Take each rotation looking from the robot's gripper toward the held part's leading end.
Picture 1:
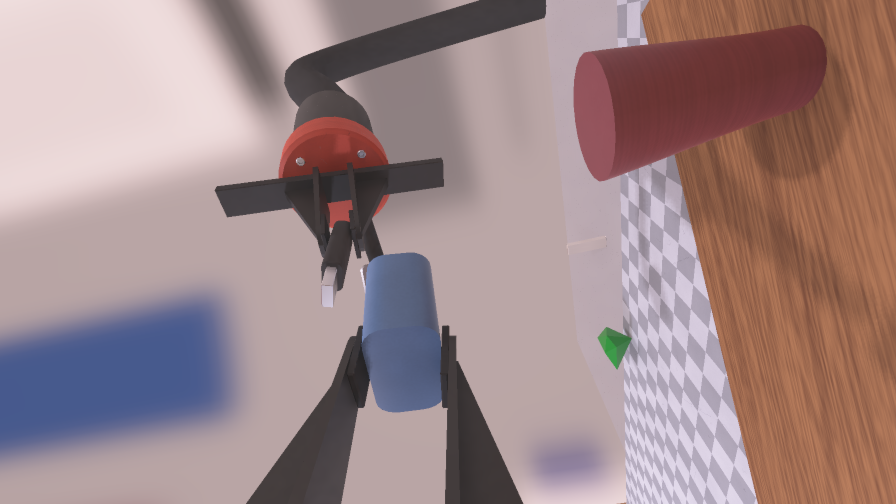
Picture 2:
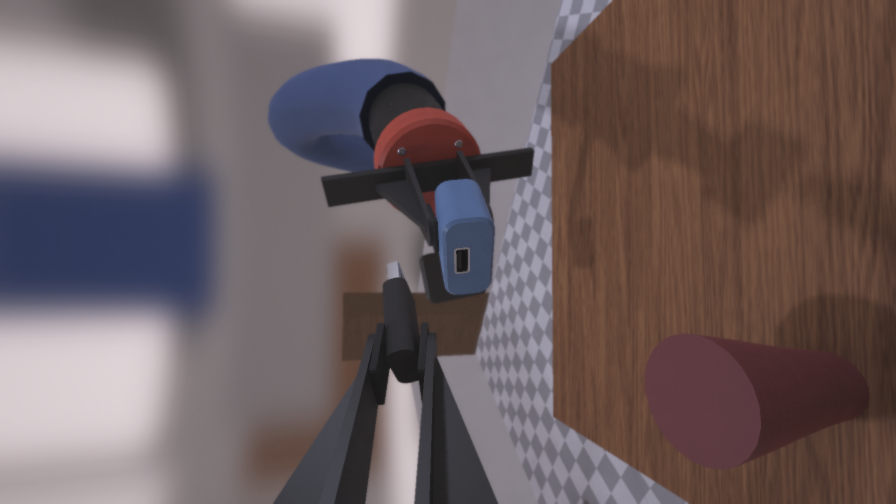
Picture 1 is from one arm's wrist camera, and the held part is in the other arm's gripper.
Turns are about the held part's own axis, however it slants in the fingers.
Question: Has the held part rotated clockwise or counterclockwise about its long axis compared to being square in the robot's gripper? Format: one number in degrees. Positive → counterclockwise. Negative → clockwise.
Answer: 12
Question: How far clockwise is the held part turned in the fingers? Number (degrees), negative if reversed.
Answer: -12
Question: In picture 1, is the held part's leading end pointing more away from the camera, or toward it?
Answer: Toward
